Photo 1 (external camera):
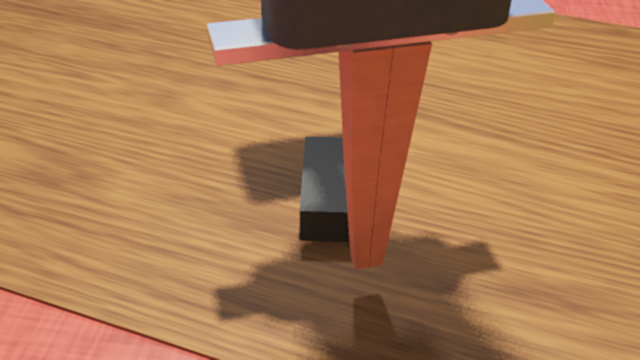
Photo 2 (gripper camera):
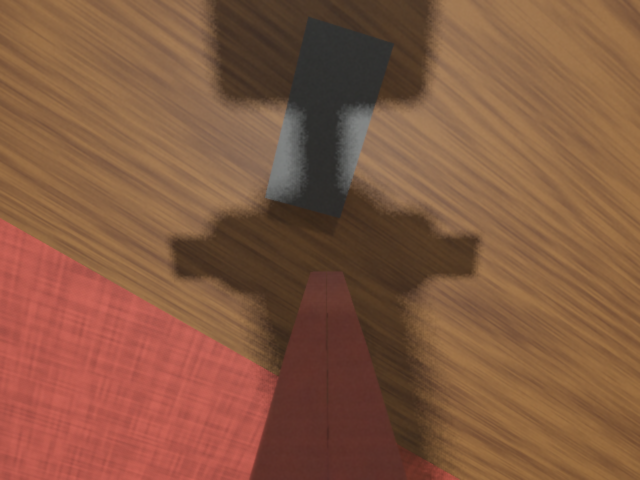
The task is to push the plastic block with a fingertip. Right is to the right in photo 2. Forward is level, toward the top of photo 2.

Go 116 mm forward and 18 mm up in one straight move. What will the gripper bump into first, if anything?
The plastic block
